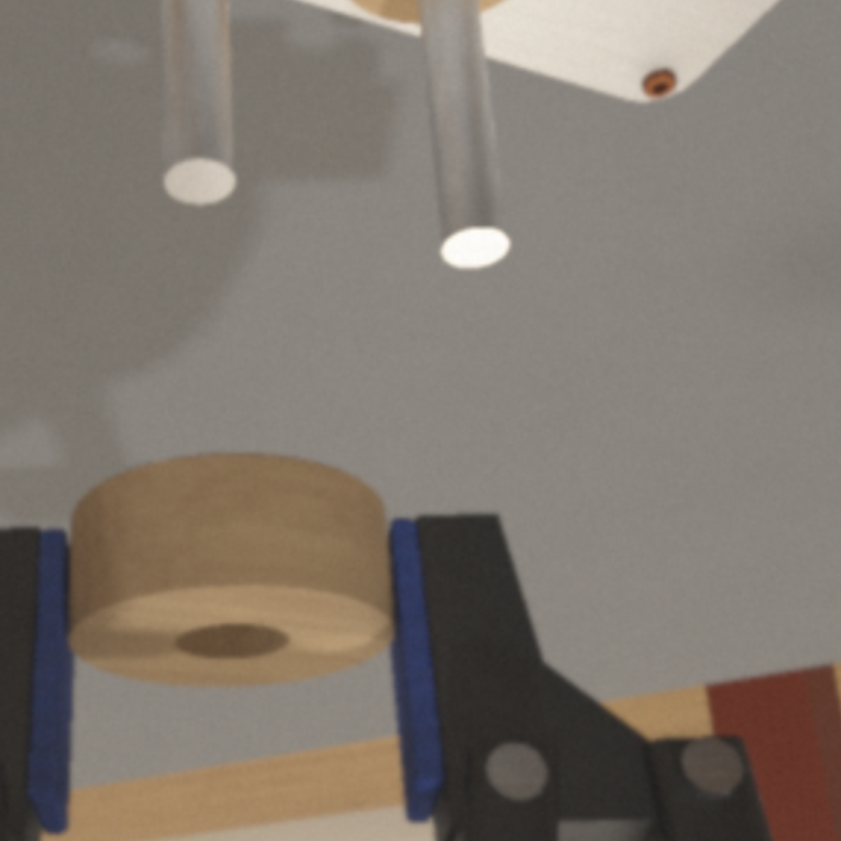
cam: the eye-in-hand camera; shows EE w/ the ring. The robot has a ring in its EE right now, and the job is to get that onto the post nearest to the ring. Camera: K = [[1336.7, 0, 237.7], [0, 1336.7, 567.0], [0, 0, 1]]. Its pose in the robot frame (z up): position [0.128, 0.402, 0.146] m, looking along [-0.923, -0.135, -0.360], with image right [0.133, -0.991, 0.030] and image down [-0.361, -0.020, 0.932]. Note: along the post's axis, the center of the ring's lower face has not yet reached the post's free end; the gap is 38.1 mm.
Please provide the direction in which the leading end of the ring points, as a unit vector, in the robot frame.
[0.00, 0.00, -1.00]

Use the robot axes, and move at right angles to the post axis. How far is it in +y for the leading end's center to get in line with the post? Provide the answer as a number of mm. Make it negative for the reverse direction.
2

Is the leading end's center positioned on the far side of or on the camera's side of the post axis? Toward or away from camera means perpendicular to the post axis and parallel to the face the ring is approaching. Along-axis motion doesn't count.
Camera's side

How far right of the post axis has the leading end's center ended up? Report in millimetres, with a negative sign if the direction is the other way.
2

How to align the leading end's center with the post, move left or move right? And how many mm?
Left, 2 mm

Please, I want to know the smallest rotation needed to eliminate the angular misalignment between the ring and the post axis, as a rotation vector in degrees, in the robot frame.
[0, 0, 0]
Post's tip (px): (199, 182)
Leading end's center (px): (228, 520)
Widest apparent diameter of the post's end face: 71 px
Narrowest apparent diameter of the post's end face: 44 px
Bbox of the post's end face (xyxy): [164, 159, 234, 203]
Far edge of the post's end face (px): (200, 203)
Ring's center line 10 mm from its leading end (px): (231, 623)
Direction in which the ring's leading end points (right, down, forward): [-0.03, -0.93, 0.36]
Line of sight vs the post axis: 53°
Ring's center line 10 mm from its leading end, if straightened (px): (231, 623)
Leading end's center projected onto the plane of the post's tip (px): (218, 175)
